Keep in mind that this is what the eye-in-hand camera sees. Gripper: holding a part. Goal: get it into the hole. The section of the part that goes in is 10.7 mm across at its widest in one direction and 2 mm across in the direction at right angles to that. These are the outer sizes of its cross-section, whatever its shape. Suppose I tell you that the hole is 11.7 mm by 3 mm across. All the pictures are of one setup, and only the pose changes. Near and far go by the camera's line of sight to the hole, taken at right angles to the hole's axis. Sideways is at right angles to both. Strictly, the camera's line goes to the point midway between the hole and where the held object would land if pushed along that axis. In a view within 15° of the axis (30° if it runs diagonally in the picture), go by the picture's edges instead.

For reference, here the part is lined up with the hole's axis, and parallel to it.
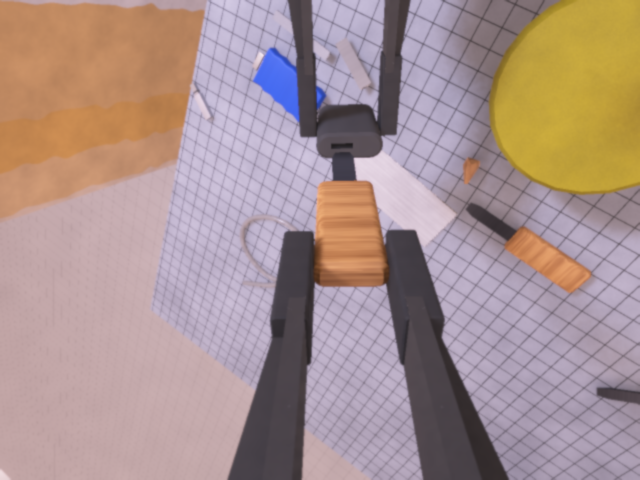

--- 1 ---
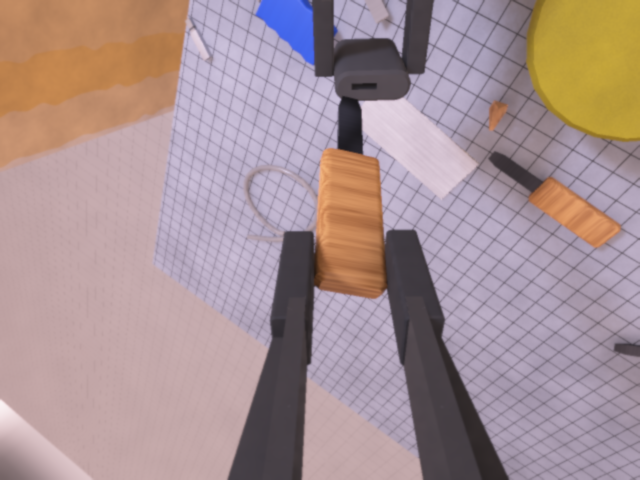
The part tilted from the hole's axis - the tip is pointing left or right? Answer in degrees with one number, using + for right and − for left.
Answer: +4
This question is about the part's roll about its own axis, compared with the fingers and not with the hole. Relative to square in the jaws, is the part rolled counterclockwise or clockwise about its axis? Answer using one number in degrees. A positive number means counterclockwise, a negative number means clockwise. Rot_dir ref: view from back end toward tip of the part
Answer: -16
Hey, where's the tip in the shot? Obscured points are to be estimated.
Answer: [349, 98]
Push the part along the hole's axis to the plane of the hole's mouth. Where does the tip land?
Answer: [349, 95]
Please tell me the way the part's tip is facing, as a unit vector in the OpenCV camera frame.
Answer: [0.05, -0.78, 0.62]

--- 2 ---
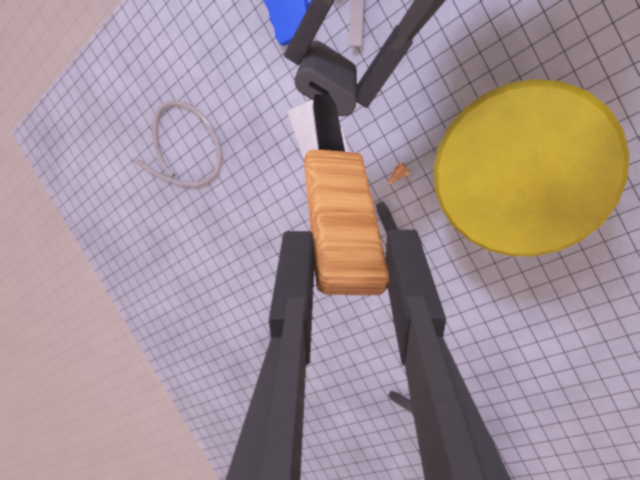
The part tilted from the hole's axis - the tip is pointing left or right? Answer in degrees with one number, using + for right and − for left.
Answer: -12
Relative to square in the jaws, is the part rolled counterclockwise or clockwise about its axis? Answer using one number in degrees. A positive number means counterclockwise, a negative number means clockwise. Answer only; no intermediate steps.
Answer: -12
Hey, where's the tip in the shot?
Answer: [322, 95]
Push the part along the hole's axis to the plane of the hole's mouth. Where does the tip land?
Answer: [326, 76]
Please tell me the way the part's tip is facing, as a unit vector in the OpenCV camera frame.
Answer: [-0.08, -0.79, 0.60]

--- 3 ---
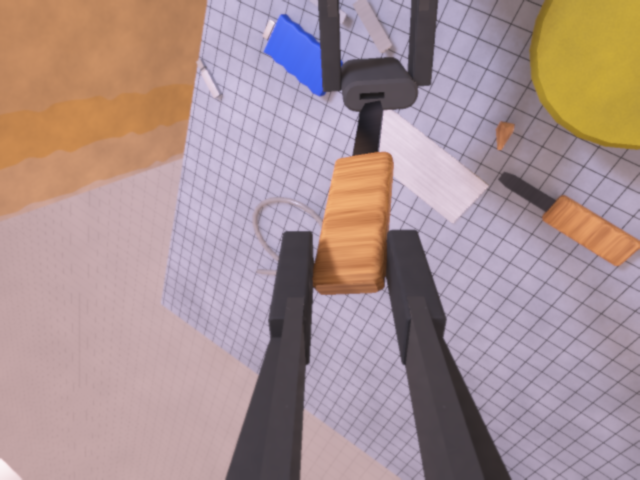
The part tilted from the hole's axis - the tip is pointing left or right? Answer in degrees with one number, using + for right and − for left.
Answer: +14
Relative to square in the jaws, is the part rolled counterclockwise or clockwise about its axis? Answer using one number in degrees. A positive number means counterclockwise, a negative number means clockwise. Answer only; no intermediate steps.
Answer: +16
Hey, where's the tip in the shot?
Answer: [372, 102]
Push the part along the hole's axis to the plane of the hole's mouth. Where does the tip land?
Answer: [372, 100]
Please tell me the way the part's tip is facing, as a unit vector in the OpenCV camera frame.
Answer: [0.17, -0.76, 0.63]

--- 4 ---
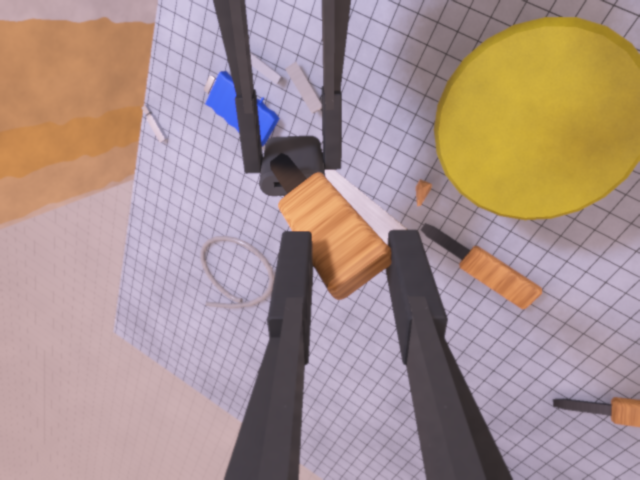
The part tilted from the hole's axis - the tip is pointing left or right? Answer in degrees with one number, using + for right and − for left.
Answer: -17
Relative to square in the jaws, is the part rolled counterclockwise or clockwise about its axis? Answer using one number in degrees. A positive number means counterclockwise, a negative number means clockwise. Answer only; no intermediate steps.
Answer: +31
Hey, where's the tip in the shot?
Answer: [276, 157]
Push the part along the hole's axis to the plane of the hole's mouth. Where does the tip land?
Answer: [276, 156]
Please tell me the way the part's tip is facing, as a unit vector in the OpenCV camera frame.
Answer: [-0.33, -0.51, 0.80]
